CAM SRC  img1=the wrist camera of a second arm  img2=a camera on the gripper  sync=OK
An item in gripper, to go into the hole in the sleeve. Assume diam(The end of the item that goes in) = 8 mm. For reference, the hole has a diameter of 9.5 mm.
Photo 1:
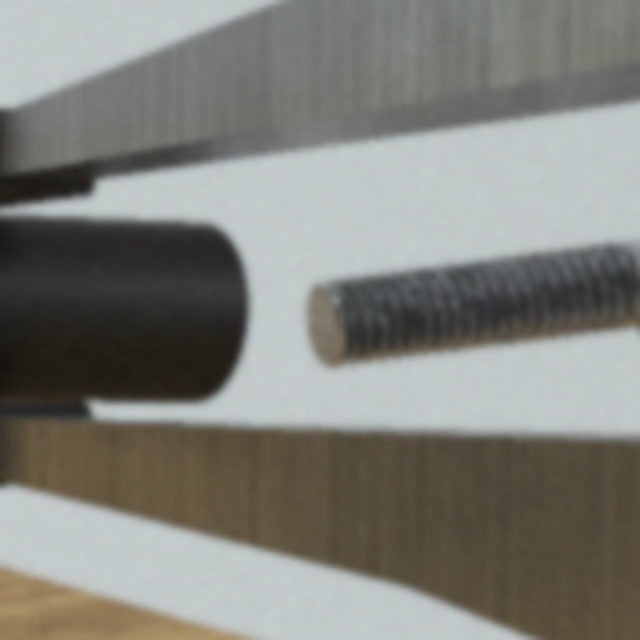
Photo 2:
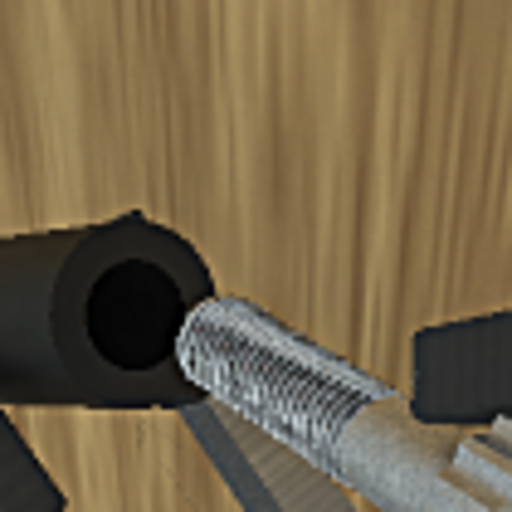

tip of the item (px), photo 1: (321, 325)
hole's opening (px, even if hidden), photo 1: (195, 313)
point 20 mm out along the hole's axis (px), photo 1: (388, 318)
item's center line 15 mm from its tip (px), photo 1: (490, 303)
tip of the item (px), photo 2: (218, 339)
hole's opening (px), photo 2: (135, 315)
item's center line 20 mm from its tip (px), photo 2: (339, 417)
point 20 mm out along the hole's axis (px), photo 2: (243, 309)
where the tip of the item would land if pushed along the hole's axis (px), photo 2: (163, 340)
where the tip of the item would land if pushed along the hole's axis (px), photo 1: (216, 322)
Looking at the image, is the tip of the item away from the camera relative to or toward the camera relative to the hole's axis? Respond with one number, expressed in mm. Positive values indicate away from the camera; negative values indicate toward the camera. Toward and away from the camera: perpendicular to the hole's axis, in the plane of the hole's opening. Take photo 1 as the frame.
-3
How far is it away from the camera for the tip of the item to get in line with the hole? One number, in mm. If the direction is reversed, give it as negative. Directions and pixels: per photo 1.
3
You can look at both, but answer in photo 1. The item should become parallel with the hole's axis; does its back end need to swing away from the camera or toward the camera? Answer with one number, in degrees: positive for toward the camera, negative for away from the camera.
-15
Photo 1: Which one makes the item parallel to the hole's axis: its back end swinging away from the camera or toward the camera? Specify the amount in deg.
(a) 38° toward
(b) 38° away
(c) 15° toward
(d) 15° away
d
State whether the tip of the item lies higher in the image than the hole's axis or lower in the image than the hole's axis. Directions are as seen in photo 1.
lower
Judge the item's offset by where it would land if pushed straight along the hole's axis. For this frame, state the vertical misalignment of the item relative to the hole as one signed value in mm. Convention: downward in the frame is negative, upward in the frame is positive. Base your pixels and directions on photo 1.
-1 mm
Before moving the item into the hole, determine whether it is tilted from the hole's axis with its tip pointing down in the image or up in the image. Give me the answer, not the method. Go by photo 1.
down
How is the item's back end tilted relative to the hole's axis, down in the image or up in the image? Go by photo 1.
up
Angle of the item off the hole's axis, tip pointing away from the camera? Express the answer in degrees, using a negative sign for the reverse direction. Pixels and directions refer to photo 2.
-1
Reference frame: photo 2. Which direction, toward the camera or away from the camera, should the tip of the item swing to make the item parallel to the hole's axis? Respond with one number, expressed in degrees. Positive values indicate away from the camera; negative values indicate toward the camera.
1
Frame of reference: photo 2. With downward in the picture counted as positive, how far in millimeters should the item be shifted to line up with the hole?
-2 mm
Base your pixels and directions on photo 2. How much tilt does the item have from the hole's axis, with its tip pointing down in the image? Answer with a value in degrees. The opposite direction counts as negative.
-18
